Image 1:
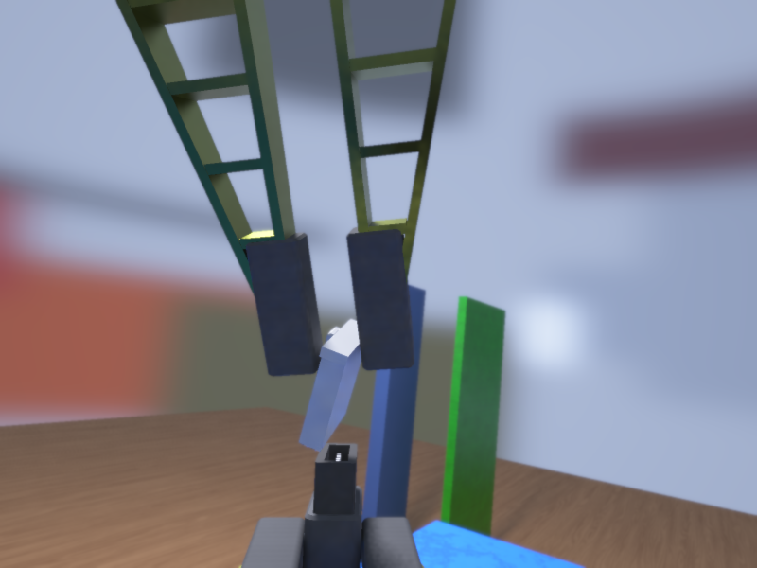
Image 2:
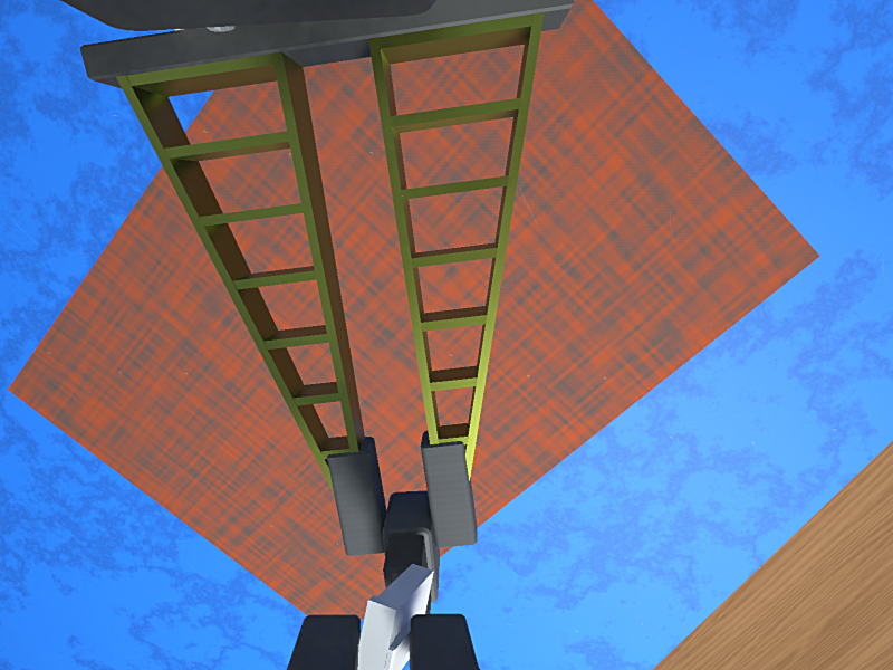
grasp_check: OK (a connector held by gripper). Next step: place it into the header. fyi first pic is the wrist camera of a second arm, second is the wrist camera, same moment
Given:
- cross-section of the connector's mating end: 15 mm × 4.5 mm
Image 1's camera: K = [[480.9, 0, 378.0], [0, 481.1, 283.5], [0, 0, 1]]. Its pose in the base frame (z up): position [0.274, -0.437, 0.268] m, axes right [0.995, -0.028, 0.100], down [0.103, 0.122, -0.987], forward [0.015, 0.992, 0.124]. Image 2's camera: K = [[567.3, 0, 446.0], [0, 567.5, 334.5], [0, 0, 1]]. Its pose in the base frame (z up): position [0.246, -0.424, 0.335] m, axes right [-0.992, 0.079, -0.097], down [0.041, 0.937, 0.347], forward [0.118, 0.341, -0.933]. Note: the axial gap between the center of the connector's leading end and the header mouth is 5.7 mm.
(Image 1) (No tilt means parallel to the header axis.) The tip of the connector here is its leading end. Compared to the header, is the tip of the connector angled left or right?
Left.
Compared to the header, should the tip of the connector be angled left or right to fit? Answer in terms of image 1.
Right.
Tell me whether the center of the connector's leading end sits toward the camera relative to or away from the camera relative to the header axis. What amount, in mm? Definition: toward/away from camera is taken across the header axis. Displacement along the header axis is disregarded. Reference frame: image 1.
Toward, 4.9 mm
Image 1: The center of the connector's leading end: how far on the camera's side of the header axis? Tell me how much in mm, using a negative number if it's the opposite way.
+4.9
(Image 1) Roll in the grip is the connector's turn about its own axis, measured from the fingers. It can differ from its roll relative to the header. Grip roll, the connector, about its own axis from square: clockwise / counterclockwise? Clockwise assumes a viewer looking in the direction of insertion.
Clockwise
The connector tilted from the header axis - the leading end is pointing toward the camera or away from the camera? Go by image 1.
Away
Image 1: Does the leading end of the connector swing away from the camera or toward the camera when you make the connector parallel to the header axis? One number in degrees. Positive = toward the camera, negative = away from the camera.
+26
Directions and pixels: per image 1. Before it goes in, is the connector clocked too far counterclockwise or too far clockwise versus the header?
clockwise
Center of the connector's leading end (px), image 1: [323, 428]
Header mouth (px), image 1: [338, 452]
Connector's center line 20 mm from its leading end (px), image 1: [348, 340]
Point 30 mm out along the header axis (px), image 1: [343, 310]
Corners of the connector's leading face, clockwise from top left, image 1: [326, 406], [345, 414], [319, 453], [298, 443]
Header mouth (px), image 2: [406, 601]
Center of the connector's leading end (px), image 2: [415, 604]
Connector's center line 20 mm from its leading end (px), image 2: [374, 652]
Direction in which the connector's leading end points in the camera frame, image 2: [0.29, 0.06, 0.96]
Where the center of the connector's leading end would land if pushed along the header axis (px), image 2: [418, 582]
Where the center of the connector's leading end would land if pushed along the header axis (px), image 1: [322, 457]
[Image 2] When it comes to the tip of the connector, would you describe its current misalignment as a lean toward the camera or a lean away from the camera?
Away
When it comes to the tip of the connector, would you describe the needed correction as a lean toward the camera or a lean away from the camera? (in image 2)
Toward
